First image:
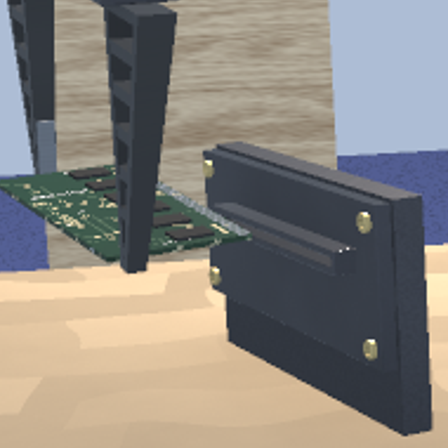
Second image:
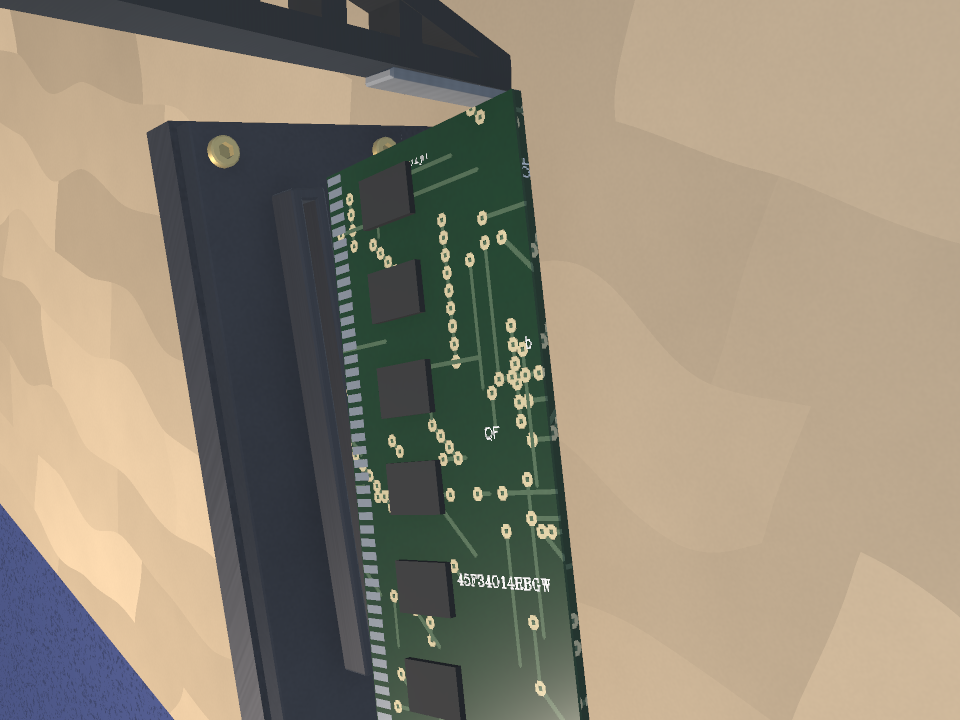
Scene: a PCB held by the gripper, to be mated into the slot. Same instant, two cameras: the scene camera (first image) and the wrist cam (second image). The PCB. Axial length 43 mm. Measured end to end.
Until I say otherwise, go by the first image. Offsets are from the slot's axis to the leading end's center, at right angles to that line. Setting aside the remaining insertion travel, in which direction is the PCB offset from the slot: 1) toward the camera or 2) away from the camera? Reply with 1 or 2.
1

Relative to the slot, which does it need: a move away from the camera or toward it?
away

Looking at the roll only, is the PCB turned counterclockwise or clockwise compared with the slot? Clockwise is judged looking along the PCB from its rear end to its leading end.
clockwise

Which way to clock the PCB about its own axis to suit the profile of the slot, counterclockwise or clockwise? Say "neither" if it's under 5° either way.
counterclockwise

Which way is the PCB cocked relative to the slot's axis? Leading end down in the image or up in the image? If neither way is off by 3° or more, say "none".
none

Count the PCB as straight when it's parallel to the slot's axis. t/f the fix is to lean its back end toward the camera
false

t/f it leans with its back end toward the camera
true
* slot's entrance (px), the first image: [268, 238]
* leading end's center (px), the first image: [186, 198]
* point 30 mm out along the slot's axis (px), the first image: [174, 252]
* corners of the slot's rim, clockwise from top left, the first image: [215, 213], [328, 257], [328, 267], [215, 221]
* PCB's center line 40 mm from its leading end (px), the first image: [56, 217]
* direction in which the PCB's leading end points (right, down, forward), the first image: [0.84, -0.13, 0.53]
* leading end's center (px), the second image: [355, 447]
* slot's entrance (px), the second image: [345, 432]
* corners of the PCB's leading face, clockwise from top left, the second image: [327, 190], [335, 191], [384, 712], [376, 715]
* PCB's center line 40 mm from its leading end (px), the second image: [536, 429]
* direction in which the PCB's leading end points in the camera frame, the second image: [-0.66, 0.12, 0.74]
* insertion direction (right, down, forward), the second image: [-0.67, 0.06, 0.74]
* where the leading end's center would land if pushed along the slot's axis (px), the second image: [271, 445]
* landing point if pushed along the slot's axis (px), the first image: [266, 187]

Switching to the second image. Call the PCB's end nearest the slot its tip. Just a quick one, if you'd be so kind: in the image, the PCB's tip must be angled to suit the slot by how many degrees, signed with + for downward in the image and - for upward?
-4°

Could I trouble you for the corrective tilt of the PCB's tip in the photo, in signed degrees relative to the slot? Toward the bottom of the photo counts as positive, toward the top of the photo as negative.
-4°
